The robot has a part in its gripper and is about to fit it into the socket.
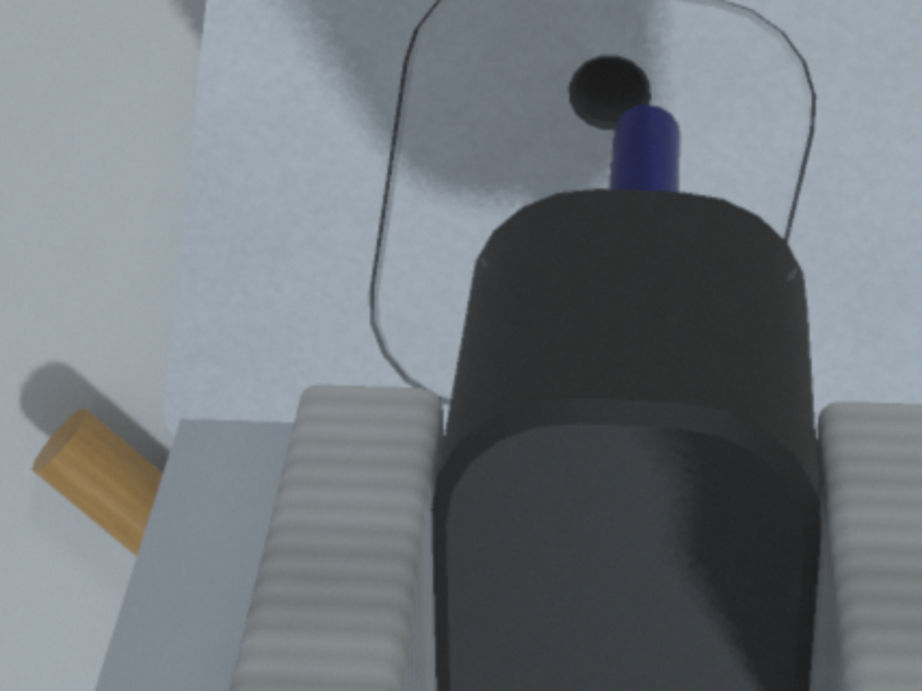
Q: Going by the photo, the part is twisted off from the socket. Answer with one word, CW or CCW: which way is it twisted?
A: CCW

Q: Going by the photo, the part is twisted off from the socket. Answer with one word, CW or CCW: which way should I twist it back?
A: CW

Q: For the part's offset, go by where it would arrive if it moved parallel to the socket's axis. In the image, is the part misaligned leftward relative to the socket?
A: No

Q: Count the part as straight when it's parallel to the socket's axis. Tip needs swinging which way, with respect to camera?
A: Away from the camera.

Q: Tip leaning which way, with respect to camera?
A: Toward the camera.

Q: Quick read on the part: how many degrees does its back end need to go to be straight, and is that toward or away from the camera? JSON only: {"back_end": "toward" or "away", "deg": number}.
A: {"back_end": "toward", "deg": 3}
